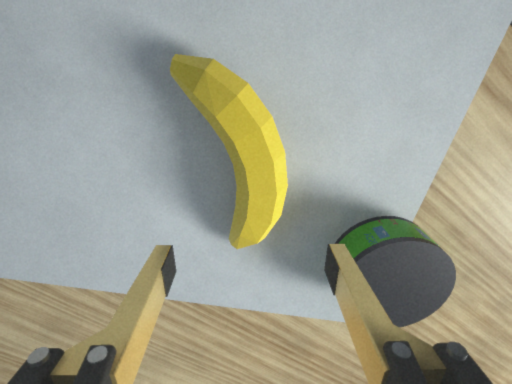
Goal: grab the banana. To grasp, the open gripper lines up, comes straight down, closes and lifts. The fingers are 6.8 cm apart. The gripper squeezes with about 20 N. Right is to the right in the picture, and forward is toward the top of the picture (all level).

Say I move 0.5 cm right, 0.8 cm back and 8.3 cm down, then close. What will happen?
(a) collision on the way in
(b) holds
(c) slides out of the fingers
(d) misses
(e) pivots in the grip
b

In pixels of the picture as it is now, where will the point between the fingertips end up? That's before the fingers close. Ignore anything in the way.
[257, 195]

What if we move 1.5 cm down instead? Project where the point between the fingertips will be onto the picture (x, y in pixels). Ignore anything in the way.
[250, 238]

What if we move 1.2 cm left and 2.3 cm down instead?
[228, 230]
